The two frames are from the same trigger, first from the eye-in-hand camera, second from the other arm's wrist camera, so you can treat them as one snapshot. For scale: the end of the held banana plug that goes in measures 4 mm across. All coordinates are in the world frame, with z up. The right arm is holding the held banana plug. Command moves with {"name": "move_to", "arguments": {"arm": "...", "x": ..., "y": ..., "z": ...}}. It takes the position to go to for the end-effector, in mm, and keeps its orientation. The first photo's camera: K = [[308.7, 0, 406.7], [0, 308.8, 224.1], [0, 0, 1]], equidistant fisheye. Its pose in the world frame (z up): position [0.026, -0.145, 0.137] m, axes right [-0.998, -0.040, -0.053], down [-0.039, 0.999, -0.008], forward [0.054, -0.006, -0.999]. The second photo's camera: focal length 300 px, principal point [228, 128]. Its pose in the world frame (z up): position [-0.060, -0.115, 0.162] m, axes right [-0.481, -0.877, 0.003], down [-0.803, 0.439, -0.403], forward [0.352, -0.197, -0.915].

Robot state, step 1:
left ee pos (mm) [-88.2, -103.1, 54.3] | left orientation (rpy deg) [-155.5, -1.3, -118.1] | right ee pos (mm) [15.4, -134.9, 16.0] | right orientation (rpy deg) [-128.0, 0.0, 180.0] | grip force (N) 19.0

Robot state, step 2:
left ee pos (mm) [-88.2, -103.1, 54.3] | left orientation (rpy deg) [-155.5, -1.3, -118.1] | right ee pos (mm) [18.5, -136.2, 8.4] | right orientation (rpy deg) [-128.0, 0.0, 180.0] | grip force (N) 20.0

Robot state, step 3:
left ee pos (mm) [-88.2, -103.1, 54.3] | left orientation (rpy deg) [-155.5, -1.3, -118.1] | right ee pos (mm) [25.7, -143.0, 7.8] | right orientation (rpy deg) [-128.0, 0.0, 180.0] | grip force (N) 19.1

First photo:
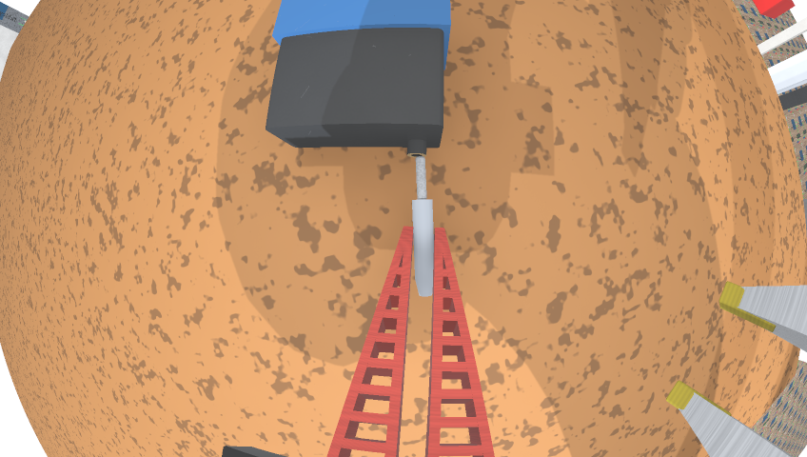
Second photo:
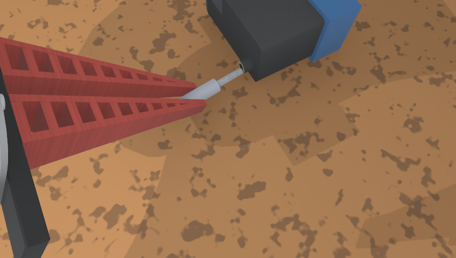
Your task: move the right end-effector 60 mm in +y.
{"name": "move_to", "arguments": {"arm": "right", "x": 25.7, "y": -83.0, "z": 7.8}}
